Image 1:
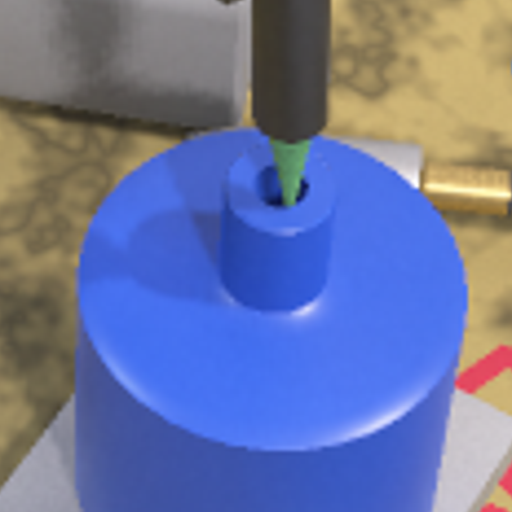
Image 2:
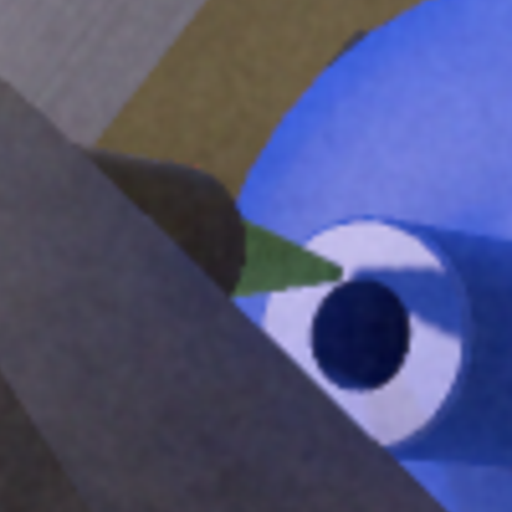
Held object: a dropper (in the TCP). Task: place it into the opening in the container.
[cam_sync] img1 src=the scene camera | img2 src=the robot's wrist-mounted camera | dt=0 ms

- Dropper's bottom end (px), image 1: [289, 202]
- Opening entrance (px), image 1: [280, 185]
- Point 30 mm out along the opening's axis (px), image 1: [296, 23]
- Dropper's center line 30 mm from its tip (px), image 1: [291, 37]
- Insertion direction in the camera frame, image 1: [0.03, 0.68, 0.73]
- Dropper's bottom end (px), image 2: [333, 272]
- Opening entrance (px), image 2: [359, 335]
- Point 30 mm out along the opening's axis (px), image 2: [24, 292]
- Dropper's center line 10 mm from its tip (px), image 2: [239, 258]
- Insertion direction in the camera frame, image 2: [0.69, 0.12, 0.71]
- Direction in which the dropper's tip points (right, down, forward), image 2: [0.65, 0.12, 0.75]
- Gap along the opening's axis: 1.3 mm
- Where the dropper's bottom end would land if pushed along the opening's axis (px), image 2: [346, 274]
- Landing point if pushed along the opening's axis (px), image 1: [289, 209]

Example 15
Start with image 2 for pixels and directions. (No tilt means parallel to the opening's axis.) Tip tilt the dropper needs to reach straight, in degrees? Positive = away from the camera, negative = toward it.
-3°

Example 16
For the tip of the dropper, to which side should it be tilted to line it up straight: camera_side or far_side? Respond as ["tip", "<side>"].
["tip", "camera_side"]

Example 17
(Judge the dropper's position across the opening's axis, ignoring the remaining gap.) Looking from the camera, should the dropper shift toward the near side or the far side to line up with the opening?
Near side

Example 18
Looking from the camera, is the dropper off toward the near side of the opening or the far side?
Far side

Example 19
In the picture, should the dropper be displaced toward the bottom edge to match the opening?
Yes

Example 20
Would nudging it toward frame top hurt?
Yes

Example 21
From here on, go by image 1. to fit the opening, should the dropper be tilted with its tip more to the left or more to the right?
left
